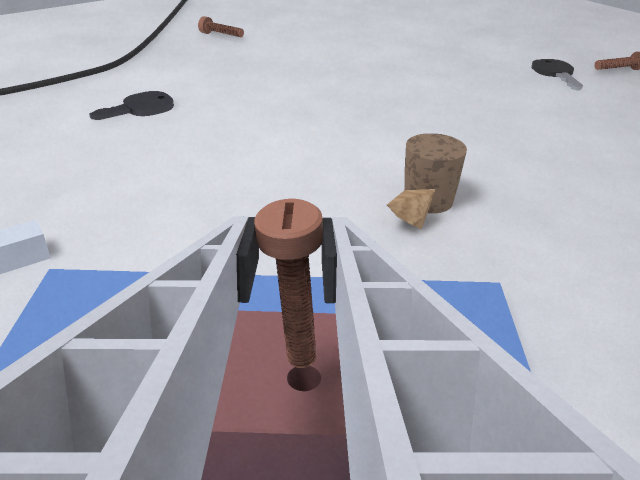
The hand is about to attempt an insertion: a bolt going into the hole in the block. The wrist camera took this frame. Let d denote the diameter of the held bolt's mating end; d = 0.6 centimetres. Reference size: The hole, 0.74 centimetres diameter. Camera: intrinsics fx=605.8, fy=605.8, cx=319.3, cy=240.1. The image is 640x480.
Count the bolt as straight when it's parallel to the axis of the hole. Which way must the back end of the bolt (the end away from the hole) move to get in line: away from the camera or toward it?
Away from the camera
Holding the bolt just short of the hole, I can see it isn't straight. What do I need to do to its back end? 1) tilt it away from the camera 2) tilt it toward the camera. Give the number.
1
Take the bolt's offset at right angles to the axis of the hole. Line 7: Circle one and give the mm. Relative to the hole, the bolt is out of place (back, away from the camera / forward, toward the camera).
Forward, toward the camera, 2.9 mm
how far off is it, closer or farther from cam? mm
closer, 2.9 mm
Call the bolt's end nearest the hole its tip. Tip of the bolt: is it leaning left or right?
Right.
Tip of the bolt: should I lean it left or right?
Left.
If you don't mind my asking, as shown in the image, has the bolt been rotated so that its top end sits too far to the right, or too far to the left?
Its top end sits 4° too far to the left.
